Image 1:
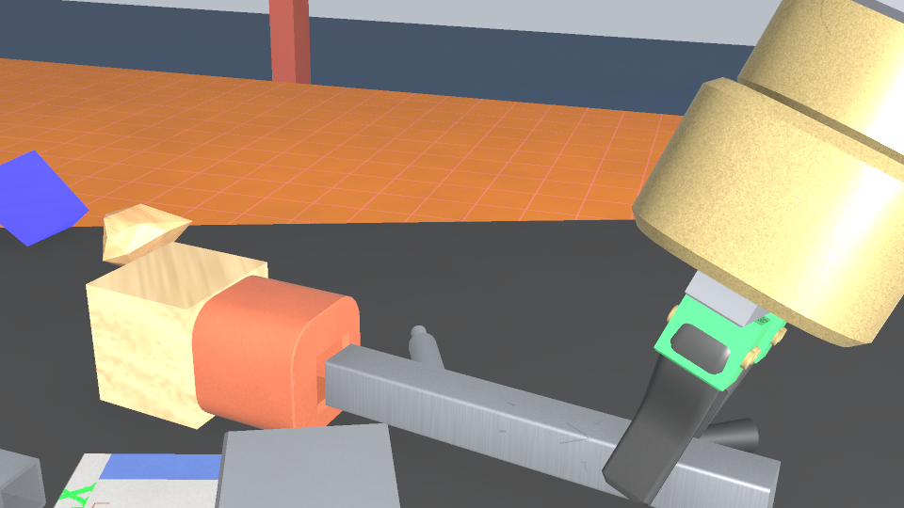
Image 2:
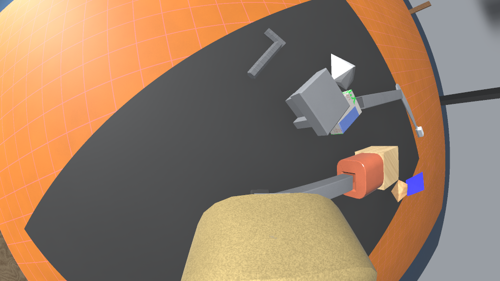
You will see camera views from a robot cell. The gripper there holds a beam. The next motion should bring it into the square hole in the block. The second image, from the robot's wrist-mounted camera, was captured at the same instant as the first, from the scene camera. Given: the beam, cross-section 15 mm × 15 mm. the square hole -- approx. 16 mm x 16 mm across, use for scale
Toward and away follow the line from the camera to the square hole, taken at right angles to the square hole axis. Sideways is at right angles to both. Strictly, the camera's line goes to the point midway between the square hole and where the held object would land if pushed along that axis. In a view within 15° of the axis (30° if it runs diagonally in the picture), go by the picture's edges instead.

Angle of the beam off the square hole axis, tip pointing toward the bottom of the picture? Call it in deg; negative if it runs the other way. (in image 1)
-1
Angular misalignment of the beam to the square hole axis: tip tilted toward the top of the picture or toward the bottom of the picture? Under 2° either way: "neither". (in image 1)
neither
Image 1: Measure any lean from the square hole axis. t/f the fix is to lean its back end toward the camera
false
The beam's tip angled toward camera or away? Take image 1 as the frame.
away
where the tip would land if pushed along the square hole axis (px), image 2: [348, 181]
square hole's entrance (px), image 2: [348, 181]
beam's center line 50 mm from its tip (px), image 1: [488, 417]
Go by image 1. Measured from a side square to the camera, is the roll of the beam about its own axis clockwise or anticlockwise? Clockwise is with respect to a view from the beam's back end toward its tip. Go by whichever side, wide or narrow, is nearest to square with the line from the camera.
anticlockwise
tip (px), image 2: [347, 181]
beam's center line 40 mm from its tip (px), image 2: [317, 192]
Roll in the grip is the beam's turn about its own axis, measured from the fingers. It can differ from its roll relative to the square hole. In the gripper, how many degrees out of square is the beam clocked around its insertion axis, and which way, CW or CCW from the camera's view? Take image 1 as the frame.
17° CCW
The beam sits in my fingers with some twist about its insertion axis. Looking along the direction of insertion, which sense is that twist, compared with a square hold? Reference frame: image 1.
Counterclockwise
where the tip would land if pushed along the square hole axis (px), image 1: [333, 372]
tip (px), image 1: [339, 374]
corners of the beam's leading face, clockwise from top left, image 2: [341, 173], [352, 175], [352, 190], [341, 187]
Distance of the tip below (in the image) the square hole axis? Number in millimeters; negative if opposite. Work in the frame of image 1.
+0.1
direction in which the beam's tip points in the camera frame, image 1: [-0.88, -0.19, 0.43]
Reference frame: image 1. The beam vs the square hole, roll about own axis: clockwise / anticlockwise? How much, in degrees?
clockwise, 1°
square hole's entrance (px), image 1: [333, 372]
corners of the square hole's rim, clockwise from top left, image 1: [319, 360], [346, 338], [347, 383], [320, 407]
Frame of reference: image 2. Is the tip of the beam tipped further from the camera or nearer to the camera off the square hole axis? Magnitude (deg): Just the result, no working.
further, 1°
